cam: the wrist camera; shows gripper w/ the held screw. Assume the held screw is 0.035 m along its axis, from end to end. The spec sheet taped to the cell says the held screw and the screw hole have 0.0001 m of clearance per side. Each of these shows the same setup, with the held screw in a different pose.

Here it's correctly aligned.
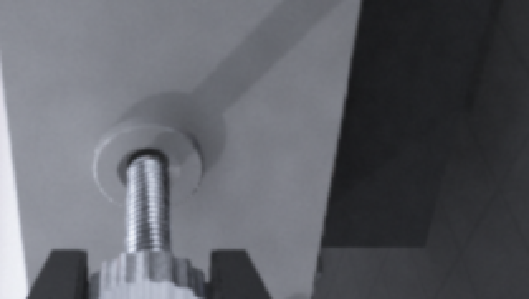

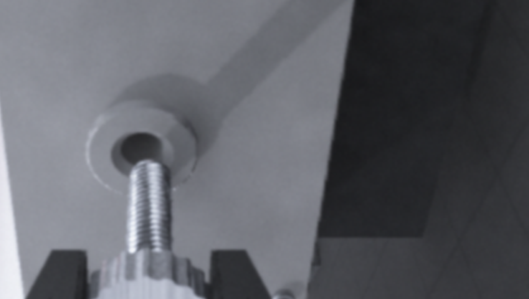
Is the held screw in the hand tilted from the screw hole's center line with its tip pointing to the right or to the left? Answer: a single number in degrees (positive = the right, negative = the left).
+0.9

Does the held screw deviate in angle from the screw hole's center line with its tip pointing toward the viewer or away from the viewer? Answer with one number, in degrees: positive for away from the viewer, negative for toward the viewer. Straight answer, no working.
+1.7

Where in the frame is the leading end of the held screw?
(151, 175)

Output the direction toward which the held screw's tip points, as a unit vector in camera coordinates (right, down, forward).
[0.02, -0.45, 0.89]

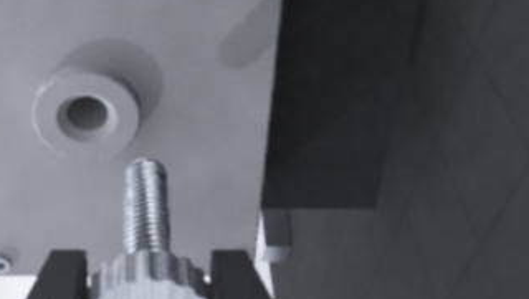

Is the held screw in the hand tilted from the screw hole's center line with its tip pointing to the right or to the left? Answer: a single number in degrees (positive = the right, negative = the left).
-0.9

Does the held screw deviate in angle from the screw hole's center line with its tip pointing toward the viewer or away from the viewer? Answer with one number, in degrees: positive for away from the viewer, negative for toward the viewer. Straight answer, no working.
+0.9

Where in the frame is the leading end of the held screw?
(146, 173)

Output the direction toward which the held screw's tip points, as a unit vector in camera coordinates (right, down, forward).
[-0.02, -0.47, 0.88]

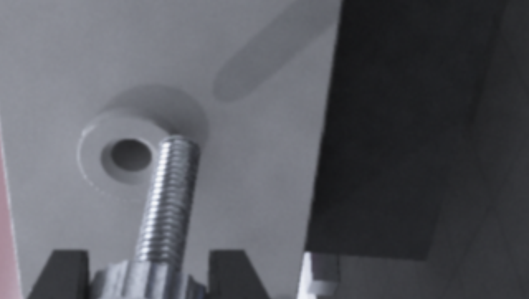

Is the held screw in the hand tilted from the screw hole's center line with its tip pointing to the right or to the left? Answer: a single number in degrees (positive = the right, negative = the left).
+3.3

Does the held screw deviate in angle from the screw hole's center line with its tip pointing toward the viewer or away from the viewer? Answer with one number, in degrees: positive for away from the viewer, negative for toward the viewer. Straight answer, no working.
-13.8

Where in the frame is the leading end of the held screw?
(180, 148)

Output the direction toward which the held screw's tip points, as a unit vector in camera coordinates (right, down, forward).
[0.18, -0.66, 0.73]

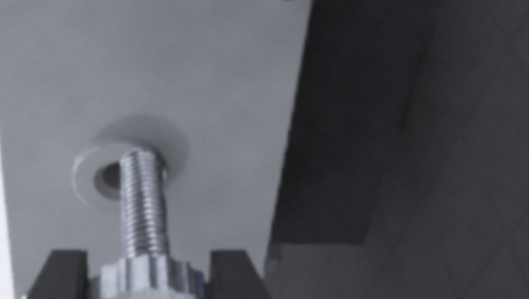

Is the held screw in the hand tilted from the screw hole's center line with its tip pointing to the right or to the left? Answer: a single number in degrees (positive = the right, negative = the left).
-1.5

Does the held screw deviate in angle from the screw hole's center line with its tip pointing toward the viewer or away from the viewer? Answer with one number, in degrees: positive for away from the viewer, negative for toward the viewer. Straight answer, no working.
-3.1

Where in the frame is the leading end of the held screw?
(142, 161)

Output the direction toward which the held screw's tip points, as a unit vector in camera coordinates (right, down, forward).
[-0.04, -0.55, 0.83]

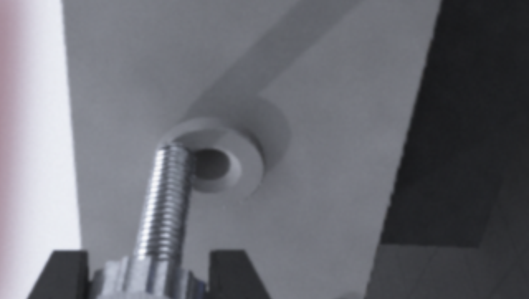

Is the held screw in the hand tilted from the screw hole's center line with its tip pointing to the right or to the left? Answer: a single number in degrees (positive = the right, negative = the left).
+6.1

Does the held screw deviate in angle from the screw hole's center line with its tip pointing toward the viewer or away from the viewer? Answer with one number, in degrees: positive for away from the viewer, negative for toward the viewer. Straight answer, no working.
-5.3

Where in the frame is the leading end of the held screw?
(175, 156)

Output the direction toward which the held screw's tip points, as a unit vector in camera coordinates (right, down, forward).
[0.16, -0.60, 0.79]

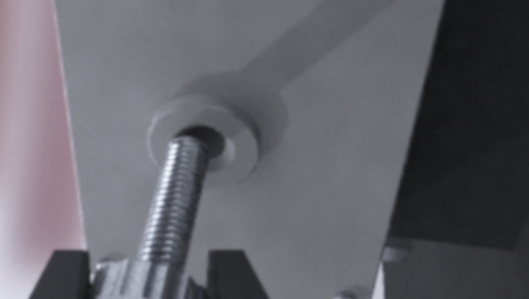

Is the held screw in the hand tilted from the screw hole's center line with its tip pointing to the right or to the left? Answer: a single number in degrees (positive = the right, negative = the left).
+2.1

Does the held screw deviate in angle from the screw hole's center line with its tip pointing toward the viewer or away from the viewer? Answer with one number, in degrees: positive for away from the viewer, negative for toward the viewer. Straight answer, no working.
-7.6

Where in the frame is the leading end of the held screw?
(189, 149)

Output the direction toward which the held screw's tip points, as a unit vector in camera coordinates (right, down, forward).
[0.24, -0.65, 0.72]

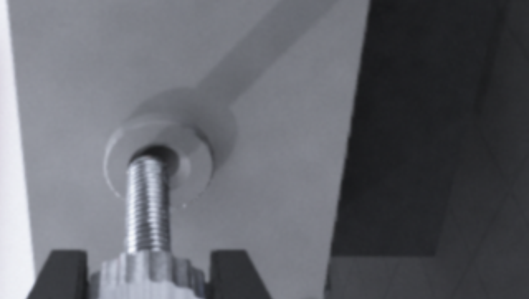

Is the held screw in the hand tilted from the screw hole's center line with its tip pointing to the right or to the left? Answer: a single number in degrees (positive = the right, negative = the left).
-0.3

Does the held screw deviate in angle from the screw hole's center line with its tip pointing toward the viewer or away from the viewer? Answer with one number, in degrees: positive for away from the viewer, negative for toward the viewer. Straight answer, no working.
-2.5

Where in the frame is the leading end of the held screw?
(148, 171)

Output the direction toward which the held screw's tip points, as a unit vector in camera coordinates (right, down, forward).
[0.00, -0.48, 0.88]
